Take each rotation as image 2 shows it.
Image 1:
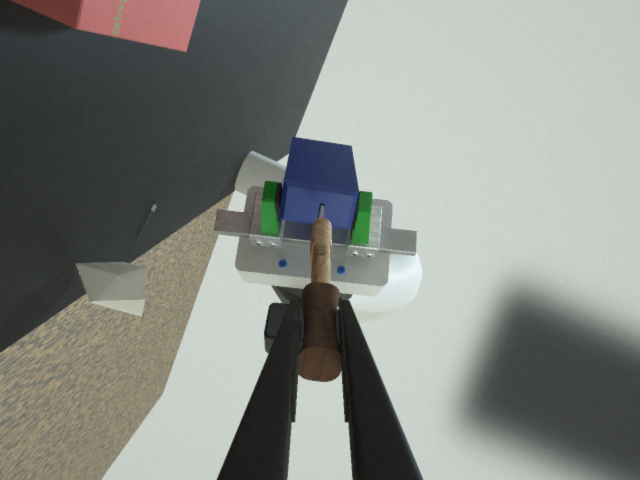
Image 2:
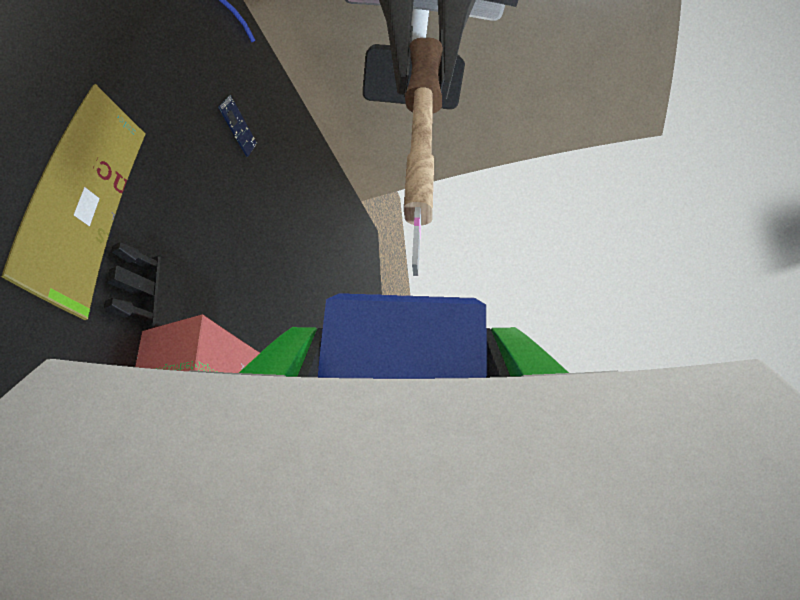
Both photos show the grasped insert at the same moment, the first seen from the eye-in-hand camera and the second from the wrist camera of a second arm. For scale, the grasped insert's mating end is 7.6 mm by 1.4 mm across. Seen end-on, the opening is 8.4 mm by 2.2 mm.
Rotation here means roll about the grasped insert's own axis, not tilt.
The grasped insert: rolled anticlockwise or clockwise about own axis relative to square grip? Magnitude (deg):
9° anticlockwise
